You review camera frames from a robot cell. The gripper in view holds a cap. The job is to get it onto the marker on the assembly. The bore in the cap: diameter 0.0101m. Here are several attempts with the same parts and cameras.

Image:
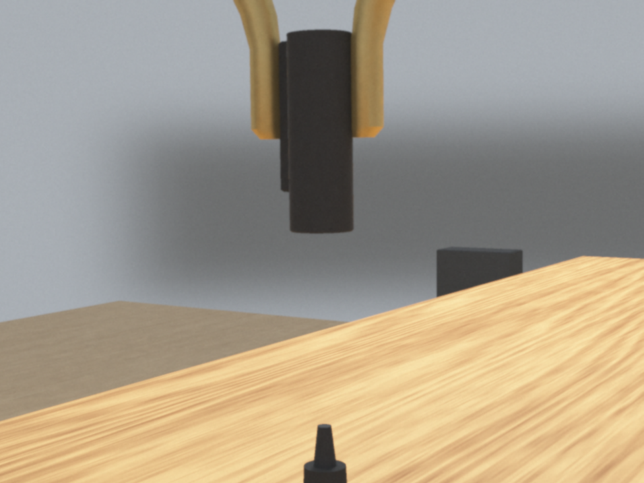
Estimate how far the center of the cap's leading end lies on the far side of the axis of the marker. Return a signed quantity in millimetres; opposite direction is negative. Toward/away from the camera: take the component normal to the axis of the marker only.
0
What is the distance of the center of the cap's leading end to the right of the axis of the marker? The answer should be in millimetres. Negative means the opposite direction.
0
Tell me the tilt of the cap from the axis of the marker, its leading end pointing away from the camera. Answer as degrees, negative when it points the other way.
0
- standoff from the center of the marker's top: 39 mm

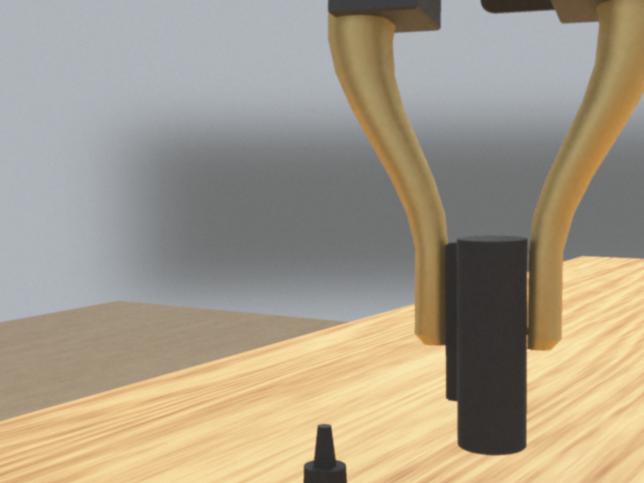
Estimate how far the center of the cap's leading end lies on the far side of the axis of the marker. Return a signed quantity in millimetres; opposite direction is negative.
-13
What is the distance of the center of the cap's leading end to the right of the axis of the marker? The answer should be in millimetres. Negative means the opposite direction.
32
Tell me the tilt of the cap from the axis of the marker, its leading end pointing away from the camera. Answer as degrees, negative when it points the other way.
0
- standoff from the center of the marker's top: 0 mm

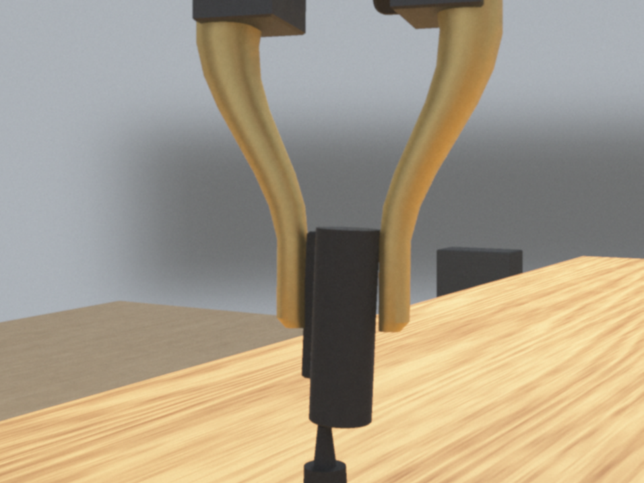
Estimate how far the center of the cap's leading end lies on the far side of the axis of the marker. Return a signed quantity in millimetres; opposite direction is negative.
-1
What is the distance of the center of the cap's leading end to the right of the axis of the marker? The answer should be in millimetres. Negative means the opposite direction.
3
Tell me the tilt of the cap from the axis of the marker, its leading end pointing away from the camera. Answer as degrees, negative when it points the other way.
-1
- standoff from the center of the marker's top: 1 mm

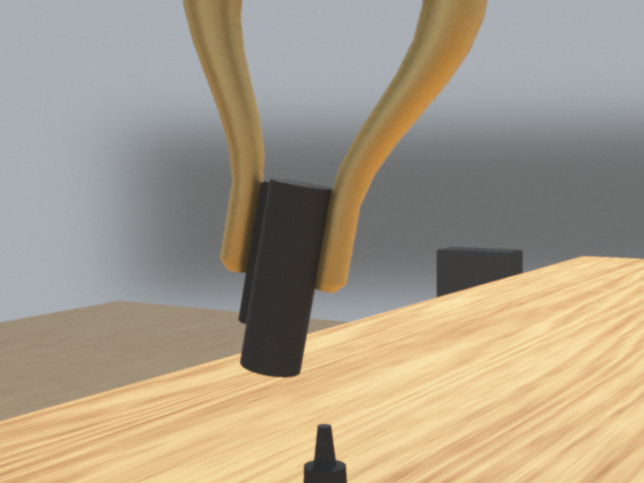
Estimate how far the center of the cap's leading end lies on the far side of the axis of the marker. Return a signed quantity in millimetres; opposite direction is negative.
5
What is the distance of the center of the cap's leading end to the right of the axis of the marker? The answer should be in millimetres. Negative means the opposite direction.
-11
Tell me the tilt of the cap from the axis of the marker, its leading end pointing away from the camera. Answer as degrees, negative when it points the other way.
3
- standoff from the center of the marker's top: 11 mm

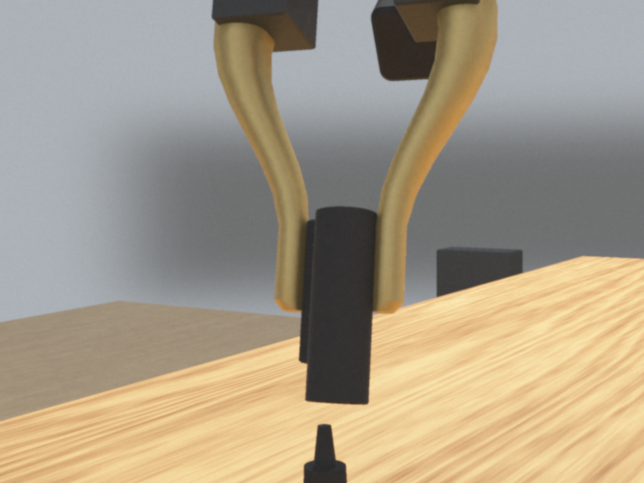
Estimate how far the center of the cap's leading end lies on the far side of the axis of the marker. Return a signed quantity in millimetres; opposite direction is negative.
-3
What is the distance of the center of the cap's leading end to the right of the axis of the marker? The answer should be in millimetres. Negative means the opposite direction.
3
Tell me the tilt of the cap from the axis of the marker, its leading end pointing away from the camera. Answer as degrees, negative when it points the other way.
-16
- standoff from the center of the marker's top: 5 mm

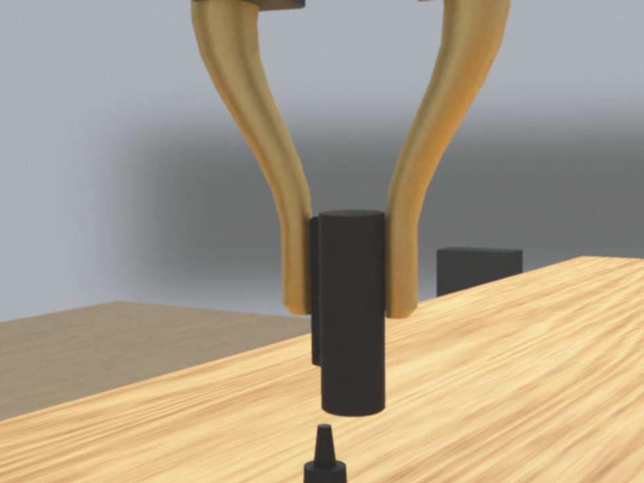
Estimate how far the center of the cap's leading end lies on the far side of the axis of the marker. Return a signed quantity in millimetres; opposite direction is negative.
-4
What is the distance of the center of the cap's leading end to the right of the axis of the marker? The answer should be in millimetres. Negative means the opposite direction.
6
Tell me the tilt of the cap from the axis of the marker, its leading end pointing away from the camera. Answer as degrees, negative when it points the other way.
2
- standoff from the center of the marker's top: 5 mm

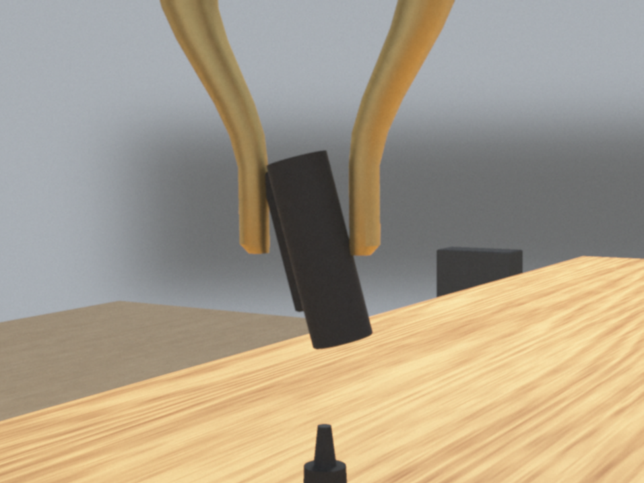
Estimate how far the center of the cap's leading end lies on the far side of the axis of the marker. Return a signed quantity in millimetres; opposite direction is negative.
5
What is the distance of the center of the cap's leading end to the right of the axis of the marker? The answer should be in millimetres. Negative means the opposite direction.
4
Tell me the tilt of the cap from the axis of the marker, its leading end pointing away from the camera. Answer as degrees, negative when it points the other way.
-4
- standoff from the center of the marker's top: 16 mm

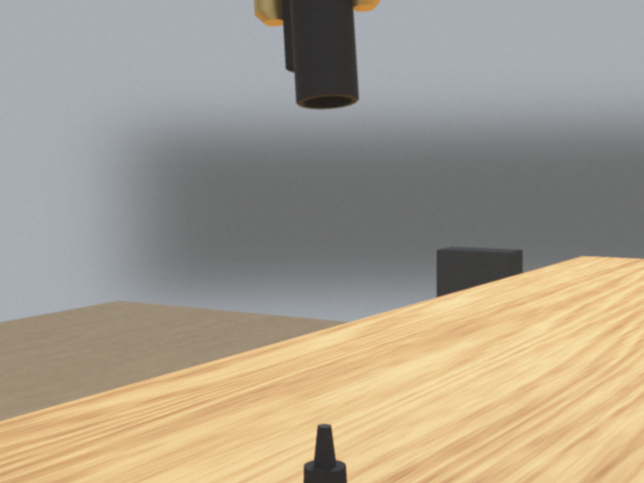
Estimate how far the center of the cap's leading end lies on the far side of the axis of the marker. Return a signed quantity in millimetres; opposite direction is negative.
4
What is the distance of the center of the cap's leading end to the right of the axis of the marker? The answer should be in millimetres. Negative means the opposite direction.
2
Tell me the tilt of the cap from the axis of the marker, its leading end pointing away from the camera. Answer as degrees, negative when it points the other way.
-11
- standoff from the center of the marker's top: 65 mm
